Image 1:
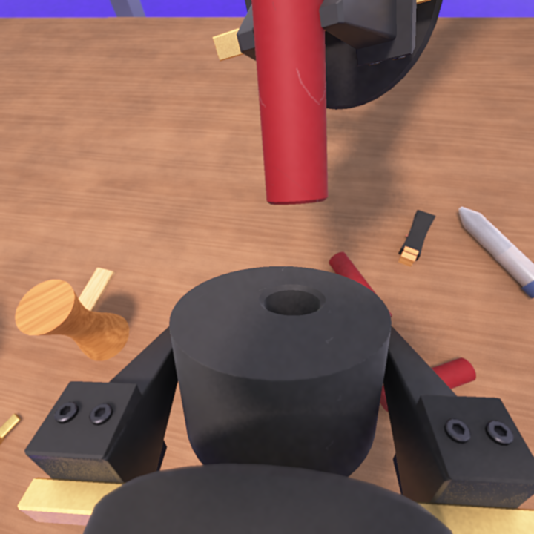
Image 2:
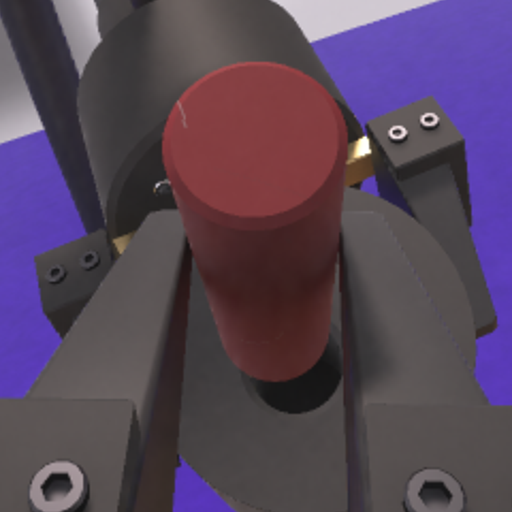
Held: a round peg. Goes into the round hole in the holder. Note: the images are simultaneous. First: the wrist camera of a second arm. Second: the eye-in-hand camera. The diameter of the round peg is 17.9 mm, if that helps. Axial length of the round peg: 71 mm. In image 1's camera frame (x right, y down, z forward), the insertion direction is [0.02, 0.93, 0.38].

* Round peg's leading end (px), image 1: x=297, y=202
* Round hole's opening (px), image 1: x=292, y=298
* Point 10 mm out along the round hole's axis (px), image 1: x=292, y=269
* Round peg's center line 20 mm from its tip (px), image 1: x=293, y=127
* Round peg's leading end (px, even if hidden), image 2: x=274, y=325
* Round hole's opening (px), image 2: x=294, y=362
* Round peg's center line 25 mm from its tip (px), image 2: x=269, y=280
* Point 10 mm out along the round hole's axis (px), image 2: x=289, y=346
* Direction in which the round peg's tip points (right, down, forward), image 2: [0.06, 0.50, 0.86]
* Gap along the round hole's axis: 3.0 cm
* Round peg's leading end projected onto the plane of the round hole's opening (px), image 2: x=293, y=377
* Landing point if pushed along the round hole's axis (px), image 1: x=295, y=294
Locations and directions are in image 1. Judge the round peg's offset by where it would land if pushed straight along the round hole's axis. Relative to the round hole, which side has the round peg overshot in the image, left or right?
Right
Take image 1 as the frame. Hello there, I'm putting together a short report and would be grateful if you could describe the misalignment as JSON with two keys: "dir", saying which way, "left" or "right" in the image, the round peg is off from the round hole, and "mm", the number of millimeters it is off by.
{"dir": "right", "mm": 1}
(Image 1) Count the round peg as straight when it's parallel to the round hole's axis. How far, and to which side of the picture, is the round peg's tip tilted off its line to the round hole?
3° to the right
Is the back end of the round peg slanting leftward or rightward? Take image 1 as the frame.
It slants leftward.
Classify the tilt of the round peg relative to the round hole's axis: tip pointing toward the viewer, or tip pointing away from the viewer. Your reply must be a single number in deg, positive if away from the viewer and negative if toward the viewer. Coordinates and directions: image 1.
-6
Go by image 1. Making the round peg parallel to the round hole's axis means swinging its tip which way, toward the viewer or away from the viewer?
Away
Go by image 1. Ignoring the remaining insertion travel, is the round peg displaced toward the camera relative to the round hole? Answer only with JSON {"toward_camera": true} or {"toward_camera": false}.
{"toward_camera": false}
